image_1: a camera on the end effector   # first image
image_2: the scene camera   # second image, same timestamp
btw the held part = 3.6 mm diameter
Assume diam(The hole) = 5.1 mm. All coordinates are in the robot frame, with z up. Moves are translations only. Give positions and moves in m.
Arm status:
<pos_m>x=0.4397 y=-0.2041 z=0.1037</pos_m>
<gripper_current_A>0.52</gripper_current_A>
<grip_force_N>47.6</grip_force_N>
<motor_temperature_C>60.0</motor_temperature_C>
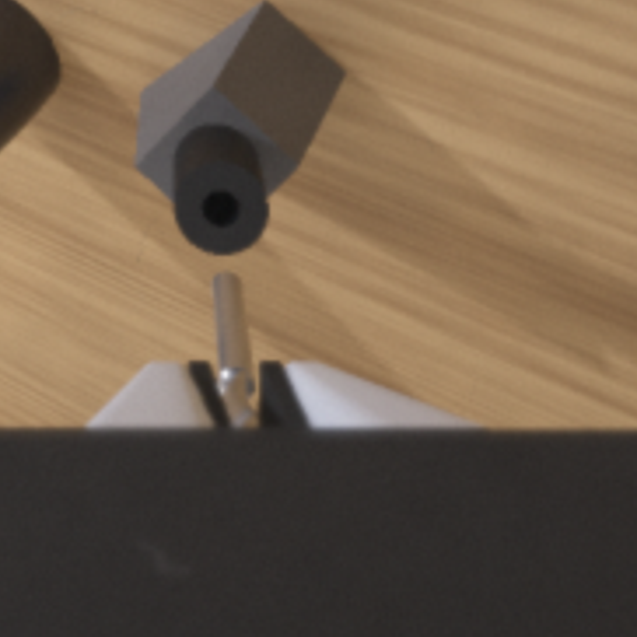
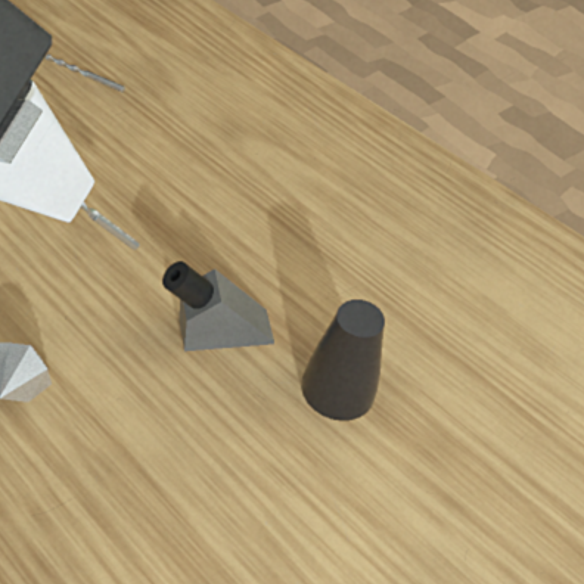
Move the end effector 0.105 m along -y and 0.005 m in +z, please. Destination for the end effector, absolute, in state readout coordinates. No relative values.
x=0.4397 y=-0.3091 z=0.1087
